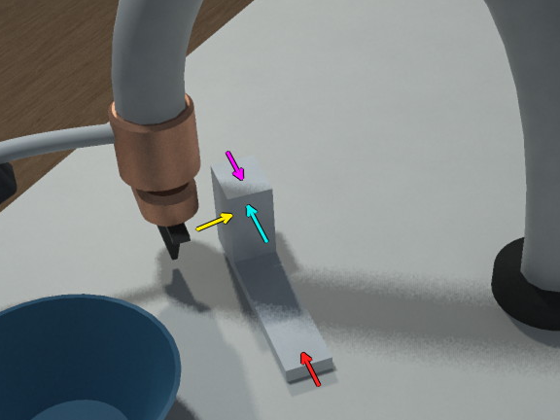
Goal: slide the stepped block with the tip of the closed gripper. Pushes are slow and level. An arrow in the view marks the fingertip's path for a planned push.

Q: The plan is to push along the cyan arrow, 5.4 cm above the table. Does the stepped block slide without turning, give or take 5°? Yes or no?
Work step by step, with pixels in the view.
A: The push goes from (266, 241) to (248, 206).
In the view, it goes mostly up.
The center of mass is at (254, 241). Projected to the push's height, it's at (252, 215).
The push's line passes through the center of mass.
Pushing up, through the center of mass, slides it with almost no turn.
Answer: Yes
